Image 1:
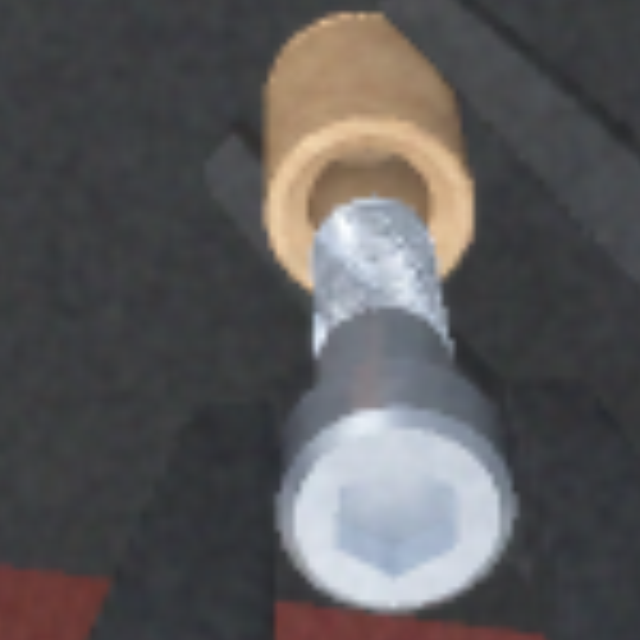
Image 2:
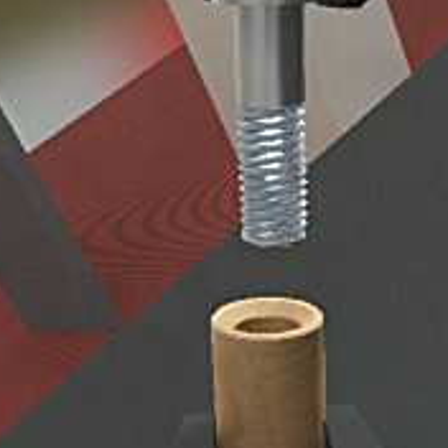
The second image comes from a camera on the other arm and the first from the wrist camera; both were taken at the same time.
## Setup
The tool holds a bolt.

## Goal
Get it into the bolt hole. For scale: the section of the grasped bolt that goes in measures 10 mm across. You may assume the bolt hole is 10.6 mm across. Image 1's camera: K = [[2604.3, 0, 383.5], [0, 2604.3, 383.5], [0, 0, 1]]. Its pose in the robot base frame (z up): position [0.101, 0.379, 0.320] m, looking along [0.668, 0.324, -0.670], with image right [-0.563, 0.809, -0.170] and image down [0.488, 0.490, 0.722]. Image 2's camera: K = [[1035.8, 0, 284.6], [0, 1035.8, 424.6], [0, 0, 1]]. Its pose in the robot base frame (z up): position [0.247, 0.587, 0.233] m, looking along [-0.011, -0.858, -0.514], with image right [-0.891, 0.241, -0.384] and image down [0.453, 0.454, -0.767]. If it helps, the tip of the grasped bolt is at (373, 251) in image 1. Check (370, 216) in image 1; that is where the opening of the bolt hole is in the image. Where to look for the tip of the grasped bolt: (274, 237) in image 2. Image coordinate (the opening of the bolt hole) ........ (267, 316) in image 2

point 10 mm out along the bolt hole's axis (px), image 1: (375, 268)
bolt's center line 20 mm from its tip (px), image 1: (383, 369)
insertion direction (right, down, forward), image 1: [-0.04, -0.47, 0.88]
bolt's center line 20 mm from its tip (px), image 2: (270, 100)
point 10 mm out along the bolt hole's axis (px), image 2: (265, 253)
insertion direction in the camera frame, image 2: [0.02, 0.89, 0.45]
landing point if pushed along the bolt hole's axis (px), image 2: (275, 311)
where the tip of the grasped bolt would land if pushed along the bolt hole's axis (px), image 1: (367, 191)

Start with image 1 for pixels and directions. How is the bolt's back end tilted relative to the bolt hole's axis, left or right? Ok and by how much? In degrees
0°

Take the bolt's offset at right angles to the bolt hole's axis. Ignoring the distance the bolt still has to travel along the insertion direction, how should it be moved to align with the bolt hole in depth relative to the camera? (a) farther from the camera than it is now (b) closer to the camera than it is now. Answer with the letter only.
a

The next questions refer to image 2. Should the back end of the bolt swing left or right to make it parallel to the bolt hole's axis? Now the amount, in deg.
0°
